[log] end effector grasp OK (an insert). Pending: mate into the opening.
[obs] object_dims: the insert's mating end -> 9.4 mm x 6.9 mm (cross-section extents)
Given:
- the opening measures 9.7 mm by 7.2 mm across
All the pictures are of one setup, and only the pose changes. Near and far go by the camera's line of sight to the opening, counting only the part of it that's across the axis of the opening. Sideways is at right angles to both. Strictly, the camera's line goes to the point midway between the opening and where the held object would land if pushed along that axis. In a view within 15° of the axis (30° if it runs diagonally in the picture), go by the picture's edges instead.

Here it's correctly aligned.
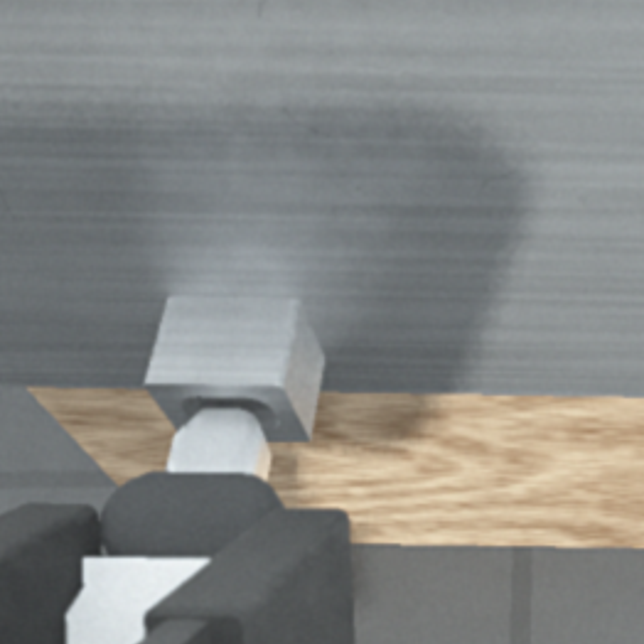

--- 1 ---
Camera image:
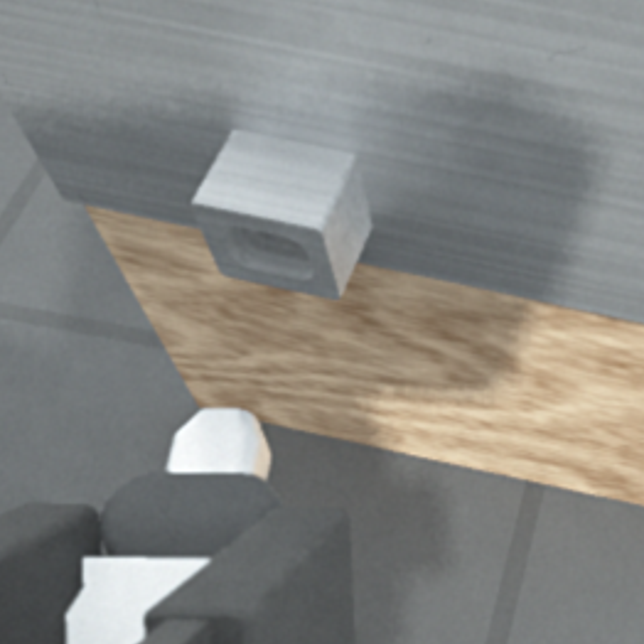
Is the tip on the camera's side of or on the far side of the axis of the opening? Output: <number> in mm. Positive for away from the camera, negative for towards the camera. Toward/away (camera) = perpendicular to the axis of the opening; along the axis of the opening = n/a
6.3

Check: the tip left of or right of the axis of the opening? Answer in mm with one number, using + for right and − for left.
3.9

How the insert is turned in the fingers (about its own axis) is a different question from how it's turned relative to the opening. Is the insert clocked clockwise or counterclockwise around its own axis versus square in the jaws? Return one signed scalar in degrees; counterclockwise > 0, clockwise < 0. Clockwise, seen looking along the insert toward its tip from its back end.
0

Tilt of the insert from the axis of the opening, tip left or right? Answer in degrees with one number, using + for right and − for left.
-10
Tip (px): [229, 419]

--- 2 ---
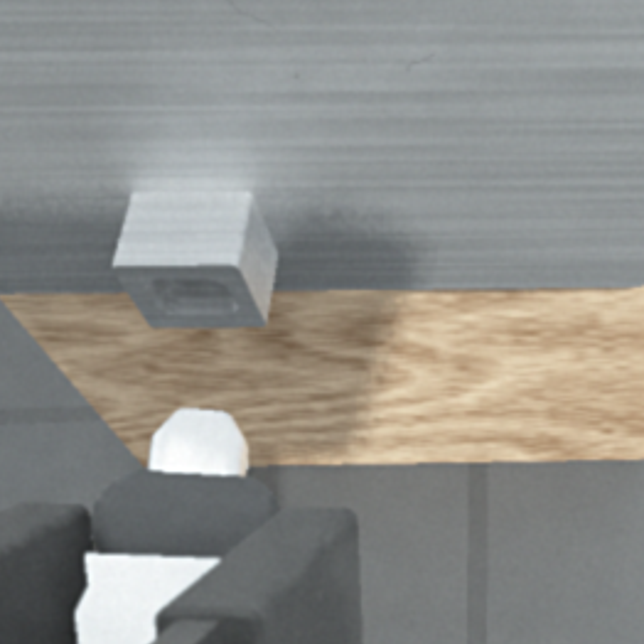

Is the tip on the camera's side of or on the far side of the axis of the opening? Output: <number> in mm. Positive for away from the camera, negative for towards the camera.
-5.3

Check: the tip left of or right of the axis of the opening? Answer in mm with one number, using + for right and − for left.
3.8

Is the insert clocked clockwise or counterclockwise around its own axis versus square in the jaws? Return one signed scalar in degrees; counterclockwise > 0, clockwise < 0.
-18

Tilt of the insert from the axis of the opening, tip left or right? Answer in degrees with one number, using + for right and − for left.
-4

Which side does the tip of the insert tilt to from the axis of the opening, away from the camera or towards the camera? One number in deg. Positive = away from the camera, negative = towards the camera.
2
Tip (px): [204, 420]

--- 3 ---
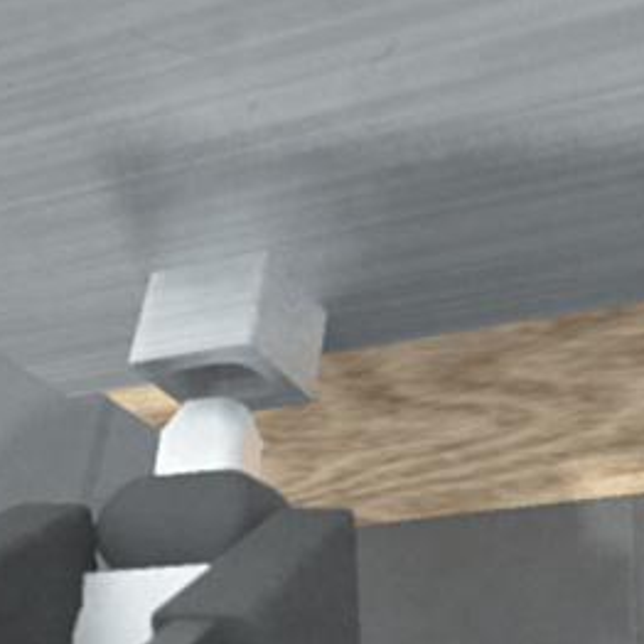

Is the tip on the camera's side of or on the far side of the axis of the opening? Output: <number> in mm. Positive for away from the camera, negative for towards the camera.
2.1

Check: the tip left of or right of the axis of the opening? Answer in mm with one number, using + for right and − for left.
-0.2

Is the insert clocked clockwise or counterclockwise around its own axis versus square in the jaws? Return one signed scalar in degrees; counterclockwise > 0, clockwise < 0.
15

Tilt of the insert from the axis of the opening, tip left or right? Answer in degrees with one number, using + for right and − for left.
-4

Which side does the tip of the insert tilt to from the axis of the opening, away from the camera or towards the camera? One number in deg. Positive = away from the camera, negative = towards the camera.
-6
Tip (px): [216, 406]
